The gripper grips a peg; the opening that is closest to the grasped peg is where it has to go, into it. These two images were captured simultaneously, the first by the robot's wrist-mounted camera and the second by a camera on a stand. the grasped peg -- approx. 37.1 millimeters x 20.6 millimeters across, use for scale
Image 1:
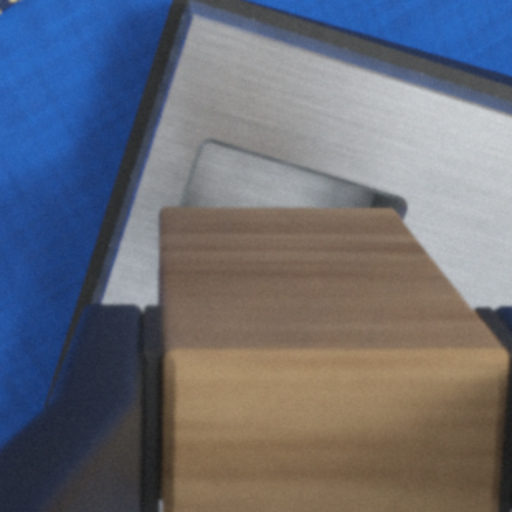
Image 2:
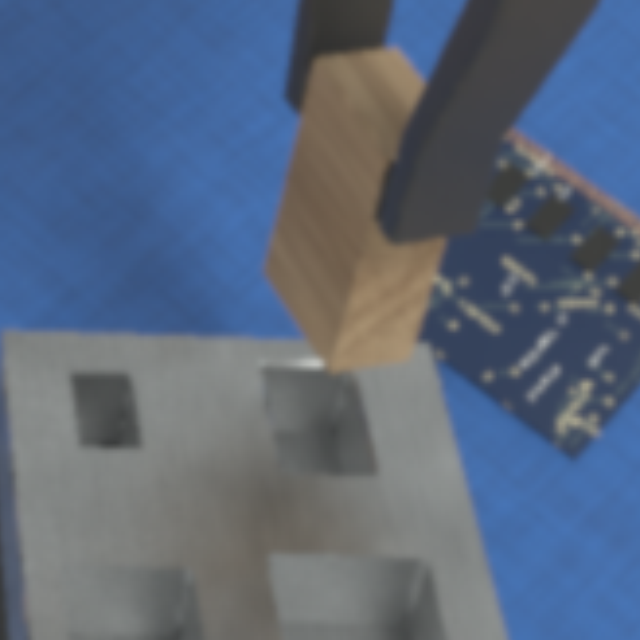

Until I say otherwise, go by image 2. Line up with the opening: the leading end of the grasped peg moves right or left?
right
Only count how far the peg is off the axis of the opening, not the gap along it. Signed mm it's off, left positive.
1.6 mm
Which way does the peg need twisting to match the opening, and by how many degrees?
Clockwise, 17°
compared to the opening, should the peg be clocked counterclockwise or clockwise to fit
clockwise
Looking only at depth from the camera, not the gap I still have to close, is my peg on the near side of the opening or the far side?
It's on the far side.
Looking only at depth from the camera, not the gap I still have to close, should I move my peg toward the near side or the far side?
Toward the near side.
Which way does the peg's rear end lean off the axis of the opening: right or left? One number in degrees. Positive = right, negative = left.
1
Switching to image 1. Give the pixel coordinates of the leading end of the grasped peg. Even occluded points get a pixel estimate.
(275, 268)
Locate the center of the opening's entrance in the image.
(287, 227)
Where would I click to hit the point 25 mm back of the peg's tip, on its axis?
(294, 323)
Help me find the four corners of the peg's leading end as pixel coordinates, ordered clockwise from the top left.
(166, 211), (387, 213), (381, 324), (164, 324)
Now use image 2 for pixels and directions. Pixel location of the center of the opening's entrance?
(317, 416)
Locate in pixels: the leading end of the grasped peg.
(334, 318)
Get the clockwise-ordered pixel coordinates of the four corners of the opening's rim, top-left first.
(261, 362), (350, 365), (375, 473), (283, 470)
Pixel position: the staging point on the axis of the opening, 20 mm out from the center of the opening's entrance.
(333, 353)
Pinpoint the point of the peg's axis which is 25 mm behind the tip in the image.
(357, 233)
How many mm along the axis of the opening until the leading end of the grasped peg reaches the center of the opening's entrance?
26.4 mm
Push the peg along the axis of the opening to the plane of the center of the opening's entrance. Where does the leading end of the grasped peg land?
(313, 403)
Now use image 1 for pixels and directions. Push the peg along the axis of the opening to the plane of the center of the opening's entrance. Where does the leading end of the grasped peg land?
(261, 221)
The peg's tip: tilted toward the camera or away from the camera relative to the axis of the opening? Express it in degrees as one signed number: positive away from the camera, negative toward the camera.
1
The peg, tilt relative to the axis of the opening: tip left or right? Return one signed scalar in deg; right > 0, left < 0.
-1
